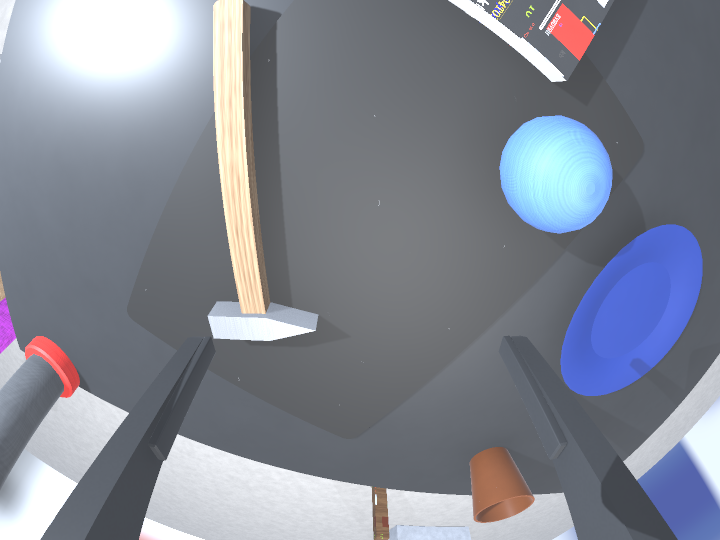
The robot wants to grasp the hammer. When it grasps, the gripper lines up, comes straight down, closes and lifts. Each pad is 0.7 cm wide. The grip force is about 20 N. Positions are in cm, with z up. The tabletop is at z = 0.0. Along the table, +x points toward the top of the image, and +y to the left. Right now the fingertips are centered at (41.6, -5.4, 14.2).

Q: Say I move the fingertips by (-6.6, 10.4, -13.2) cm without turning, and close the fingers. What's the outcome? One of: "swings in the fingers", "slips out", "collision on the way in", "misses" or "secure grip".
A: secure grip

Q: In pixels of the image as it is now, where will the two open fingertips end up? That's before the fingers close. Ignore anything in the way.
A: (174, 298) and (277, 301)

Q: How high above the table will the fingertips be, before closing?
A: 1.0 cm
